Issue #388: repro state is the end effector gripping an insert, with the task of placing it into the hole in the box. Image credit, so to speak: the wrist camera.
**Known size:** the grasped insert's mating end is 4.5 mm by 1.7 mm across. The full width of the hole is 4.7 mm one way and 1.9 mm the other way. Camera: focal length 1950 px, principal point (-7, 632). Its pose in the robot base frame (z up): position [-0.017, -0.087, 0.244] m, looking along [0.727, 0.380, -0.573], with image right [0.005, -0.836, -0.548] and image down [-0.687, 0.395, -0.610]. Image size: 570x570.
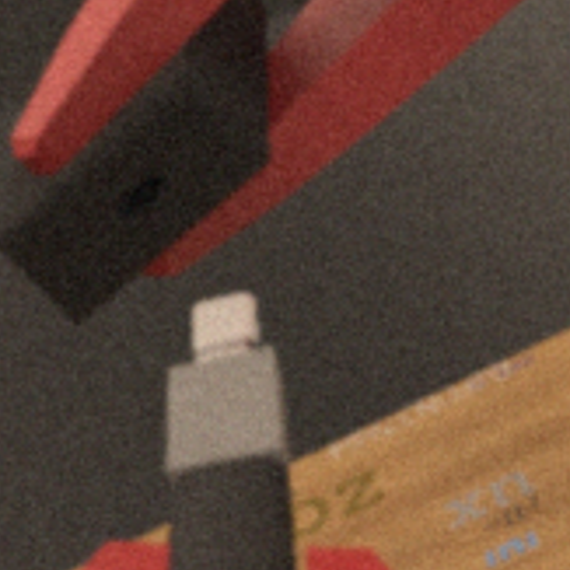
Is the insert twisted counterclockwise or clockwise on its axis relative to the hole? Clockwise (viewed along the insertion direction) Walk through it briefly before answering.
Across its tip, its midline runs from (194, 314) to (254, 301)
Matched to the hole, that would run from (201, 327) to (247, 288)
So it's rolled about 29° clockwise
Final answer: Clockwise
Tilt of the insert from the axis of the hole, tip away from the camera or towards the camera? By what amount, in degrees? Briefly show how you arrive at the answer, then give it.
If it were straight, the insert would be seen about 25° from end-on
It's seen about 24° from end-on
Its back end leans 25 - 24 = 1° towards the camera, so its tip points away from the camera
Final answer: Away, 1°
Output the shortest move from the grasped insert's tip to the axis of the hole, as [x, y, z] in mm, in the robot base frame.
[0.5, 6.6, 2.6]
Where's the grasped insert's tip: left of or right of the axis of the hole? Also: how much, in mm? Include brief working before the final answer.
Tip at (224, 307), hole at (141, 198)
Gap along the axis ≈ 23.2 mm
Pushed straight in, it lands at (227, 186)
Its miss has a component of 84.4 px right
Scale that way ≈ 12.13 px/mm
Offset = 84.4 / 12.13 = 7.0 mm
Final answer: Right, 7.0 mm
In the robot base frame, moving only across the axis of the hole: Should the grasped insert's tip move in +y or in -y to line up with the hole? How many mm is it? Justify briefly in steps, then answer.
Move right ≈ -7.0 mm, along [-0.10, -0.83, -0.54]
Move away from the camera ≈ 1.4 mm, along [-0.15, 0.55, -0.82]
y: -7.0 × -0.83 + 1.4 × 0.55 = 6.6 mm
Final answer: +y, 6.6 mm
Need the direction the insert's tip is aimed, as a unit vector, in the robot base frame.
[0.98, 0.02, -0.19]
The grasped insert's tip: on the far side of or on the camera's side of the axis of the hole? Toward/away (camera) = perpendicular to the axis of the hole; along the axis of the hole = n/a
Camera's side
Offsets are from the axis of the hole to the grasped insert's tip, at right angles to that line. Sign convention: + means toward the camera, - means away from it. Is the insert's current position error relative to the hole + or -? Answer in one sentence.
The error is +.
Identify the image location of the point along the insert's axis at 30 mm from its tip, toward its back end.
(230, 515)
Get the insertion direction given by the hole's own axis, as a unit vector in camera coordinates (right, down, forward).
[0.11, -0.57, 0.82]
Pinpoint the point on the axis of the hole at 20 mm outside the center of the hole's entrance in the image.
(129, 301)
